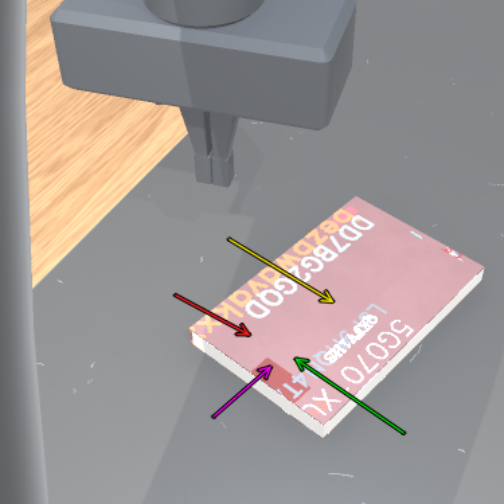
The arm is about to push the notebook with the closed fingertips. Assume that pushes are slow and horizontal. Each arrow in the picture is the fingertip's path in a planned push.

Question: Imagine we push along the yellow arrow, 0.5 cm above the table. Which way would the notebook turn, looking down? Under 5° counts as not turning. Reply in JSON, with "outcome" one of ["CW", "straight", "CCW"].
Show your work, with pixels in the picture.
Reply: The push goes from (229, 239) to (332, 301).
In the picture, it goes mostly right.
The center of mass is at (341, 303).
The push's line passes through the center of mass.
Pushing right, through the center of mass, slides it with almost no turn.
Answer: {"outcome": "straight"}
